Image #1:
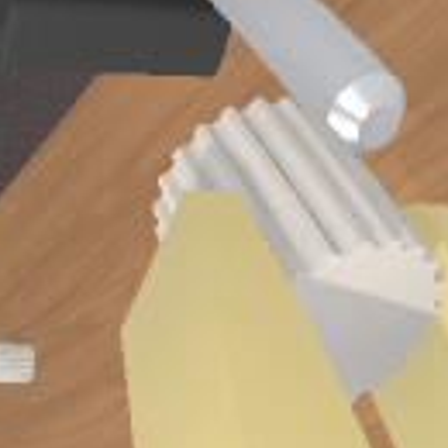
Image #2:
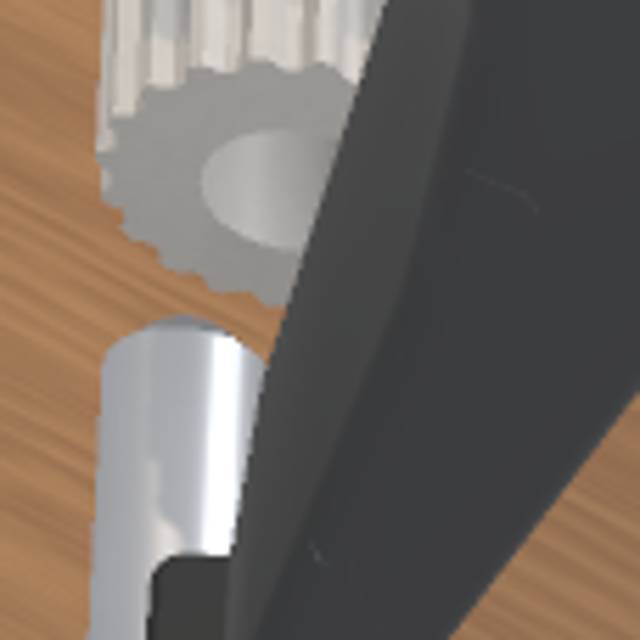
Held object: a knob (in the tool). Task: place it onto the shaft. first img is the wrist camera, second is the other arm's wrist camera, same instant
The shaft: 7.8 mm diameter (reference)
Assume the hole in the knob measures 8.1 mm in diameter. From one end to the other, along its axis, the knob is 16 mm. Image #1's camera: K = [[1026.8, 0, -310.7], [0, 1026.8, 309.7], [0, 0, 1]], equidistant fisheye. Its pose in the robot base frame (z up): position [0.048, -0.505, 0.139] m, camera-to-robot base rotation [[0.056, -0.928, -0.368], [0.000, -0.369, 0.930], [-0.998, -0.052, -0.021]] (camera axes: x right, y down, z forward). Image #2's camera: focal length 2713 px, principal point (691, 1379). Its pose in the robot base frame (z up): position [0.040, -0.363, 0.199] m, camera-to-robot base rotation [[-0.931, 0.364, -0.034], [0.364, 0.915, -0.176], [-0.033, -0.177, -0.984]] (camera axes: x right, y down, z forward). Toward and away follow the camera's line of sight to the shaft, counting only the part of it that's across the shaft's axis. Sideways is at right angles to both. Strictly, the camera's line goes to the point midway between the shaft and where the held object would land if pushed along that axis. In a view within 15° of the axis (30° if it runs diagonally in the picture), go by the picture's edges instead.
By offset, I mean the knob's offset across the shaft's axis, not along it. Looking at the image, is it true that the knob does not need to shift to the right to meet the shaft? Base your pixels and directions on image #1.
No
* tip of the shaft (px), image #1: (378, 127)
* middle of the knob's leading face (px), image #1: (249, 187)
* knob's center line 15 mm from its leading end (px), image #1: (333, 321)
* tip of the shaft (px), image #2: (189, 341)
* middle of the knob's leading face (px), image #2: (296, 193)
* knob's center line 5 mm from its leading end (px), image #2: (300, 90)
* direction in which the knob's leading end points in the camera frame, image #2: [0.00, 0.98, -0.21]
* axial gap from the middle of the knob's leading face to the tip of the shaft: 0 mm
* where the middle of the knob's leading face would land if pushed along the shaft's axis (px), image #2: (296, 196)
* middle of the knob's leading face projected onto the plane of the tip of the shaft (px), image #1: (248, 186)
